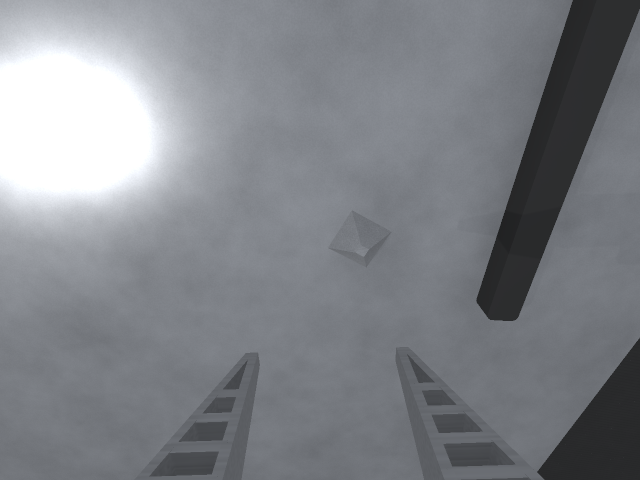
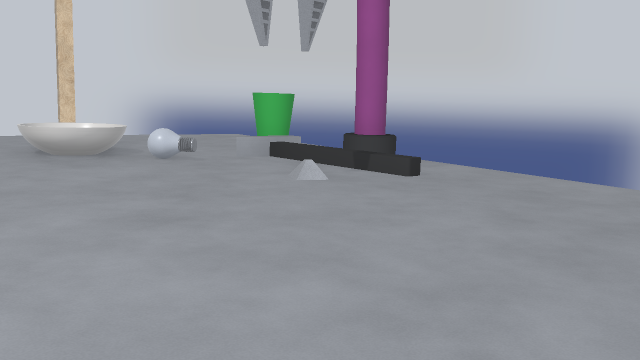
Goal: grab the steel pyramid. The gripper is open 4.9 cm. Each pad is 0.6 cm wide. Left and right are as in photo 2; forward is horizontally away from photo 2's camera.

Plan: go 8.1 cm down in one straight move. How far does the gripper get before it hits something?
All the way
